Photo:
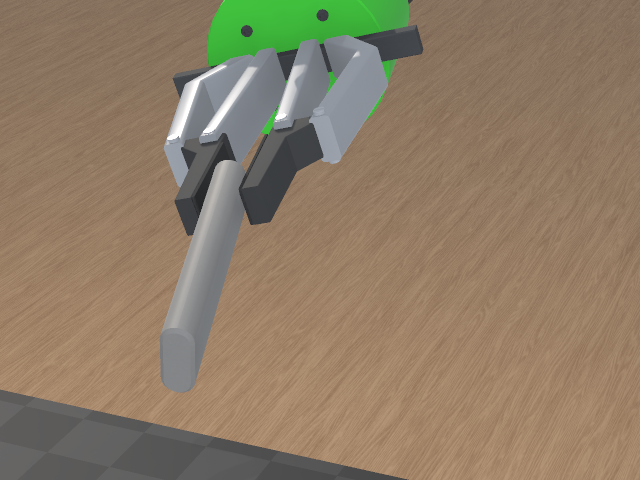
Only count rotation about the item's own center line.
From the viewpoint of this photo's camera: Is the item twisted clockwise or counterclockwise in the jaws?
clockwise
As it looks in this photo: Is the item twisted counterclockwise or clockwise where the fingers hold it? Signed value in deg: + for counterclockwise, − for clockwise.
-21
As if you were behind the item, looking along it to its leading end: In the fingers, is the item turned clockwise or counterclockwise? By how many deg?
counterclockwise, 21°
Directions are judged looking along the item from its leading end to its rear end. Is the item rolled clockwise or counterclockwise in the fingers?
clockwise
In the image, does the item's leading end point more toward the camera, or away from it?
toward
